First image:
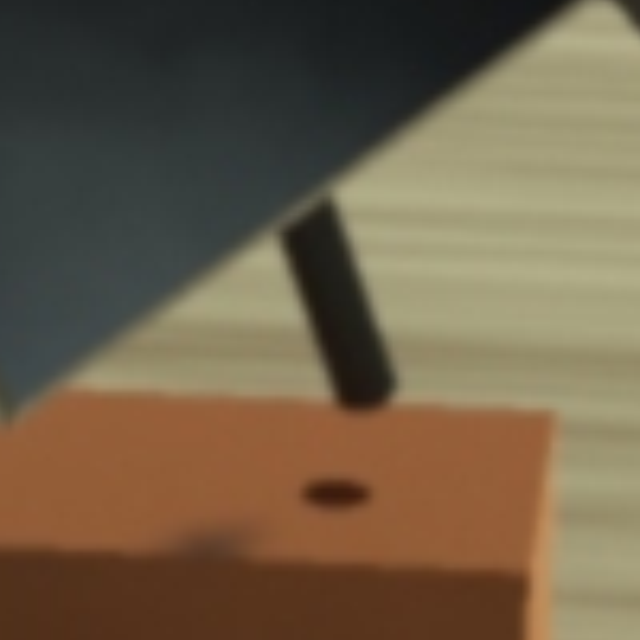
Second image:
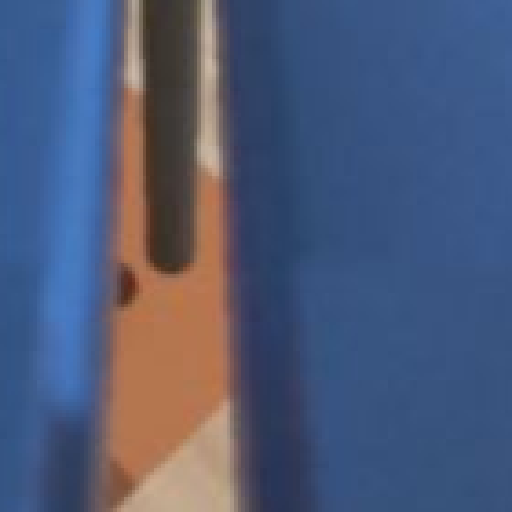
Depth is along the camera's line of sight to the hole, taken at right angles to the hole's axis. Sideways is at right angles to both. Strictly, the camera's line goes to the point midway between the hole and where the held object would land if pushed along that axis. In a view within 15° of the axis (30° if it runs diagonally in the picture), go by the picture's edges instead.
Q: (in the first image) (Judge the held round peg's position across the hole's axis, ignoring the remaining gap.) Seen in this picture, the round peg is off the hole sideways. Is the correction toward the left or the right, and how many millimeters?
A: Toward the left, 2.1 mm
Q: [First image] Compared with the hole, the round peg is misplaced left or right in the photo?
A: Right
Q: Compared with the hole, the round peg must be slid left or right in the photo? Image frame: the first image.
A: Left
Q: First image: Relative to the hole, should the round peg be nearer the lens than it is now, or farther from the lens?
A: Nearer
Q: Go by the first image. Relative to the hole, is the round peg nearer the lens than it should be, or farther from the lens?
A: Farther
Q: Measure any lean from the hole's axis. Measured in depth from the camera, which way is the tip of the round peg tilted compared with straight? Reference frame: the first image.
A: Away from the camera
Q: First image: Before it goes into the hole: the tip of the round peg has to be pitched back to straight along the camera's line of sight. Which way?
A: Toward the lens
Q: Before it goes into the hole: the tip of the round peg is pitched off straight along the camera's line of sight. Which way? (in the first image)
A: Away from the lens
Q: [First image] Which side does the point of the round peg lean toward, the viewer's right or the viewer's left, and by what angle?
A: The viewer's right, 16°
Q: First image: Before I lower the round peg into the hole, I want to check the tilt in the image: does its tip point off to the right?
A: Yes
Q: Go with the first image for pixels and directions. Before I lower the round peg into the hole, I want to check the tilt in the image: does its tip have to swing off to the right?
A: No
